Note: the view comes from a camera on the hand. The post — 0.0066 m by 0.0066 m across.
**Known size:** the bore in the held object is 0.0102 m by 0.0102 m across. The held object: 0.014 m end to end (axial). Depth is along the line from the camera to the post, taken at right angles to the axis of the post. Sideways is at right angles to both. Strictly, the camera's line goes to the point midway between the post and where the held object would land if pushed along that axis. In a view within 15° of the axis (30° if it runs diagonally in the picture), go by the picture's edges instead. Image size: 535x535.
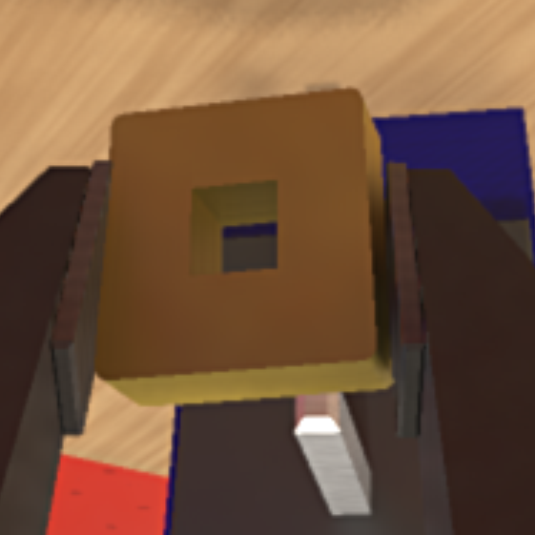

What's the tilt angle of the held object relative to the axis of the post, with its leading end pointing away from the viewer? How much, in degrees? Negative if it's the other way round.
8
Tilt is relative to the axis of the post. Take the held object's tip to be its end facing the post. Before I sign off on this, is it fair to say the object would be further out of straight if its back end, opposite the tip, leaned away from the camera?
No
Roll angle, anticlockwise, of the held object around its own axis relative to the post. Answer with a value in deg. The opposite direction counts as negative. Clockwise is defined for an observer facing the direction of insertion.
1
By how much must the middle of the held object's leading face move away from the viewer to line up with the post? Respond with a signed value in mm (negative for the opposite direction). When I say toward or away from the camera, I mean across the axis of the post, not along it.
0.5
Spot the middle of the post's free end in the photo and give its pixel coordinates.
(316, 405)
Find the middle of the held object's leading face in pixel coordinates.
(261, 263)
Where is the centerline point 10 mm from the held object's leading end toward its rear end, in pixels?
(241, 237)
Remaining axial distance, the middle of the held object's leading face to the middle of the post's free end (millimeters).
45.6 mm
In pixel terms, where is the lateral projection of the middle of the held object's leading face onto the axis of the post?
(258, 261)
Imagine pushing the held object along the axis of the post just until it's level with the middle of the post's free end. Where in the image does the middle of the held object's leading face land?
(319, 407)
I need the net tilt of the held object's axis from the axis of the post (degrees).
10 degrees
